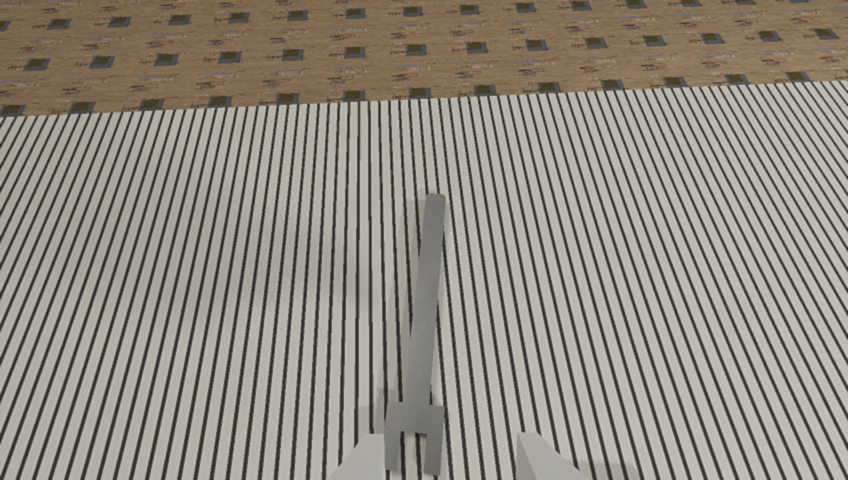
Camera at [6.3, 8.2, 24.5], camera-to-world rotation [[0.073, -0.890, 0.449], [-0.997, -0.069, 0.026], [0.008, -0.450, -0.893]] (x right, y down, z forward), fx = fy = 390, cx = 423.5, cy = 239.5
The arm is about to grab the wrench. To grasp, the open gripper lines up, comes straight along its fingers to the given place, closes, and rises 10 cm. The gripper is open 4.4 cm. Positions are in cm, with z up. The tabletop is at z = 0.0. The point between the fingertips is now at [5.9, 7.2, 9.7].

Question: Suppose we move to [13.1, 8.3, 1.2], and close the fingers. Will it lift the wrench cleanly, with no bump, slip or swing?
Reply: No.
